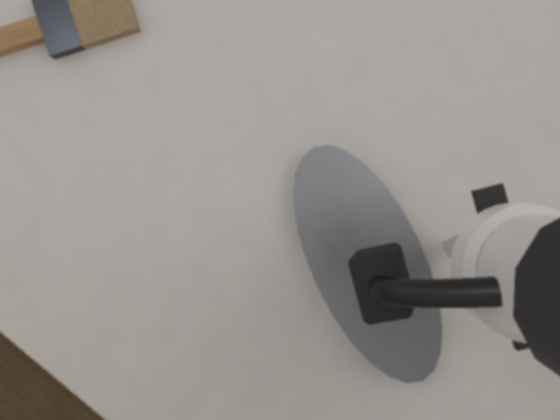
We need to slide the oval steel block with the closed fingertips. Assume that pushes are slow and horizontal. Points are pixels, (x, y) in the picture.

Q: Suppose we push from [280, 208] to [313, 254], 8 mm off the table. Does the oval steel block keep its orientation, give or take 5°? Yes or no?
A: Yes
